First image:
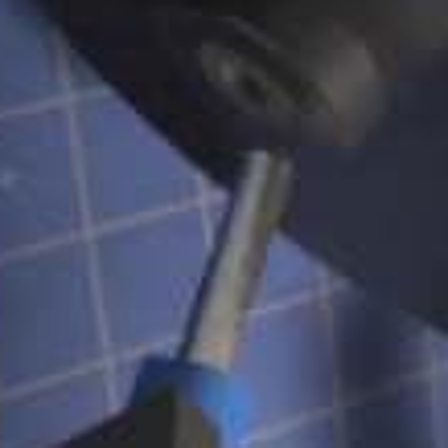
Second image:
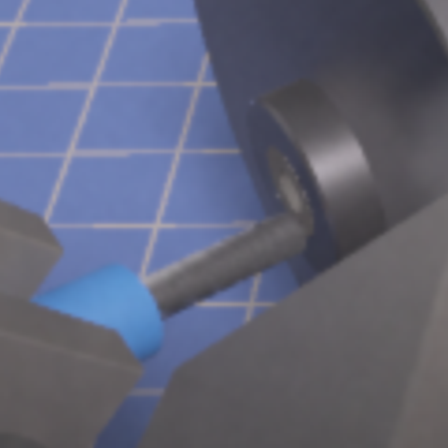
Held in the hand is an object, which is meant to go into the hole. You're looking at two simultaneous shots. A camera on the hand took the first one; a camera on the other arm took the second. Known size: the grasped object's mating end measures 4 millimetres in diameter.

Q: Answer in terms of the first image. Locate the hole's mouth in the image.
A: (245, 84)
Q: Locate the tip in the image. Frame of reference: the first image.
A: (271, 154)
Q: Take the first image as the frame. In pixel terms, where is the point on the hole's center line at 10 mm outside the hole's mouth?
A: (161, 184)
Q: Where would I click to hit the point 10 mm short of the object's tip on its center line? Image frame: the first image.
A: (231, 276)
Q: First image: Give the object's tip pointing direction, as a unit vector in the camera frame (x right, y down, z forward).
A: [0.31, -0.91, 0.28]
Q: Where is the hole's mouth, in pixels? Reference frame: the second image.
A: (290, 191)
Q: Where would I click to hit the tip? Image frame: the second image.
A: (295, 230)
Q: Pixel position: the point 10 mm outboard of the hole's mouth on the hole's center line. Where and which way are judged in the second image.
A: (189, 234)
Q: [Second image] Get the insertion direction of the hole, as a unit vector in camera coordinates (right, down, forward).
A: [0.82, -0.40, 0.41]
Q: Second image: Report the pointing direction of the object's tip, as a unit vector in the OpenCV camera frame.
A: [0.62, -0.38, 0.69]
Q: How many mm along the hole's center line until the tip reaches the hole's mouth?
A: 2.1 mm
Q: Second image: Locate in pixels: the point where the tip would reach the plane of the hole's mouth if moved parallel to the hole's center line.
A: (316, 220)
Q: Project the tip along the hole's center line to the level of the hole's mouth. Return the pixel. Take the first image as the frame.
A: (288, 134)
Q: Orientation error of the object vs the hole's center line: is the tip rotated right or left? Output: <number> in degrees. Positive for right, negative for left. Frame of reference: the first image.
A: -20
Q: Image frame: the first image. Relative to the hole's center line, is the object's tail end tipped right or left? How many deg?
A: 20 deg right
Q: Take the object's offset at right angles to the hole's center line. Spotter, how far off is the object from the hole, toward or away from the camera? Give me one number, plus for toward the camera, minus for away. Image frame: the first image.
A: -2.4 mm
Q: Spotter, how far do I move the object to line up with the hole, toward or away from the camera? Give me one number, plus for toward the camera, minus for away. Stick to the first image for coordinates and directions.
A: +2.4 mm
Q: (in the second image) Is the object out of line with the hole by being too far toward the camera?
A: Yes
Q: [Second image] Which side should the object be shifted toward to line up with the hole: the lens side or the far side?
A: the far side
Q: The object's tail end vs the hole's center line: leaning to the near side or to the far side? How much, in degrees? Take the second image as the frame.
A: 20 deg to the near side
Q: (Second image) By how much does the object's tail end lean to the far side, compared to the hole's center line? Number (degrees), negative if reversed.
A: -20
